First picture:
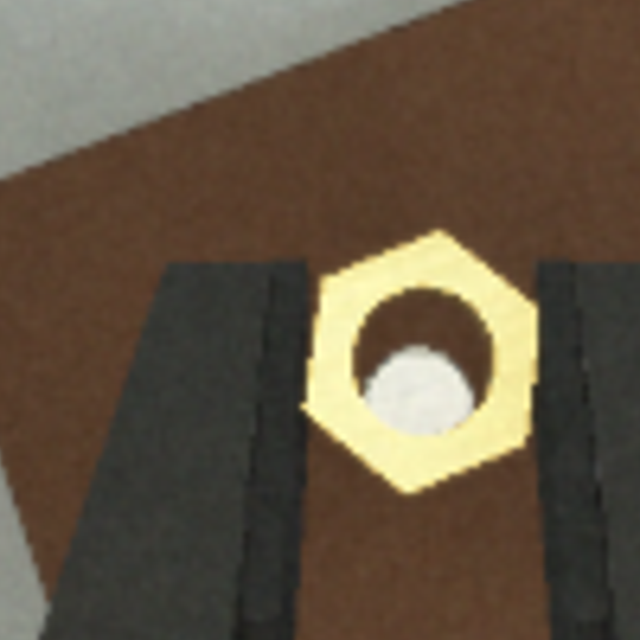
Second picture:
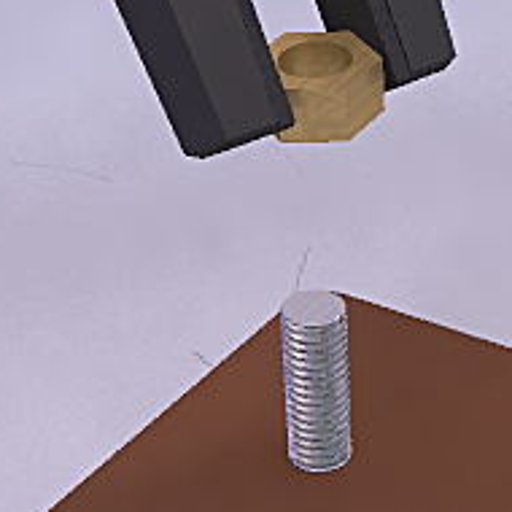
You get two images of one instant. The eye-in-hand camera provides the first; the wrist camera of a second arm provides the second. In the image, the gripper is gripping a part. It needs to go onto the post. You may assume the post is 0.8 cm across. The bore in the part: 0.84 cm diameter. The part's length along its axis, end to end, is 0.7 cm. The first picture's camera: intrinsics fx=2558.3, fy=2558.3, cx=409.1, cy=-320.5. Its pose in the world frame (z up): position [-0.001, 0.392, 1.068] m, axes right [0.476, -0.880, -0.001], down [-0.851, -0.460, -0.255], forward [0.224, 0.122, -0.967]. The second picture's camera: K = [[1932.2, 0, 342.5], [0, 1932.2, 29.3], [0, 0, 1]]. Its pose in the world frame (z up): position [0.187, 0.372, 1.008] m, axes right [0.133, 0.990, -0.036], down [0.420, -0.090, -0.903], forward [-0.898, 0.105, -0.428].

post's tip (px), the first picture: (418, 407)
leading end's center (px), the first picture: (419, 363)
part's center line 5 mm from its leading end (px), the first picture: (422, 361)
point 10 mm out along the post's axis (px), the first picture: (418, 410)
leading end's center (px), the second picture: (317, 113)
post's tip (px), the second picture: (312, 306)
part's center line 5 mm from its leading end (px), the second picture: (315, 74)
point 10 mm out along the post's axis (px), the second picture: (309, 233)
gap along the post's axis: 27 mm
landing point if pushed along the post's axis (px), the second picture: (327, 317)
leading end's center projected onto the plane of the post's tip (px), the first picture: (418, 362)
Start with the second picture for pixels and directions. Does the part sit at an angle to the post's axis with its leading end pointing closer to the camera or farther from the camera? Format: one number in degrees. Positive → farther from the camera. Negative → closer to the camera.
3
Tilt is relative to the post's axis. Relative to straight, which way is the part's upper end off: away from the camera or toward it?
Its upper end is off toward the camera.
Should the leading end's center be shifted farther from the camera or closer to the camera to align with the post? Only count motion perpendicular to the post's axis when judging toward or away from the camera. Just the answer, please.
farther
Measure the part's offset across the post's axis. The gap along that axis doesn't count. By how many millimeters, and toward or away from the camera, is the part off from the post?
3 mm toward the camera.
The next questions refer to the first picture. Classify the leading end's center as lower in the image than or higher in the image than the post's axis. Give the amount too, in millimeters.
higher, 3 mm
